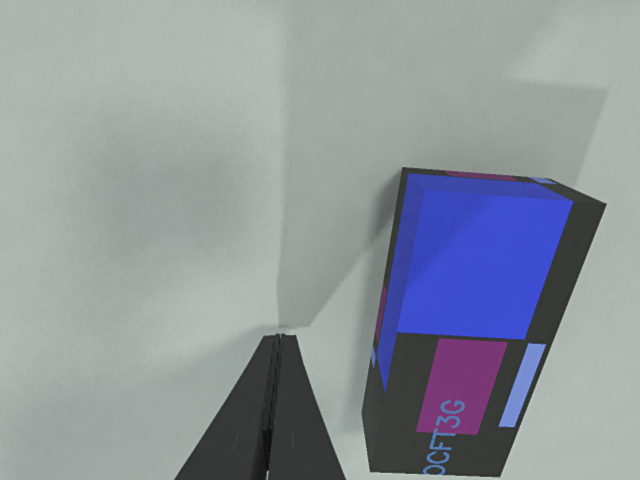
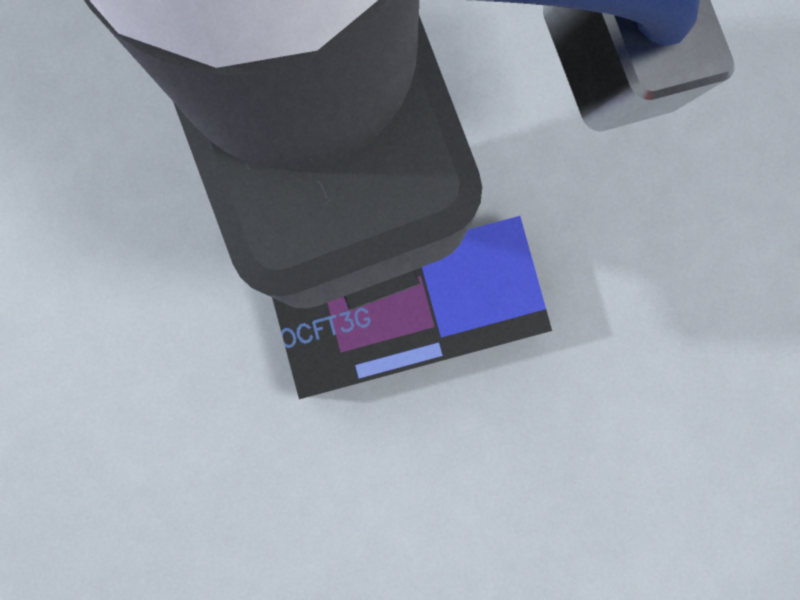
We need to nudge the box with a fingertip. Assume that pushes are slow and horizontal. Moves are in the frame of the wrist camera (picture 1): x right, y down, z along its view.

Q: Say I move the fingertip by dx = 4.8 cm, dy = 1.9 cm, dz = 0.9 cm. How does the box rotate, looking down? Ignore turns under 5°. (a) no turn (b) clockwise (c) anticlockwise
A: c
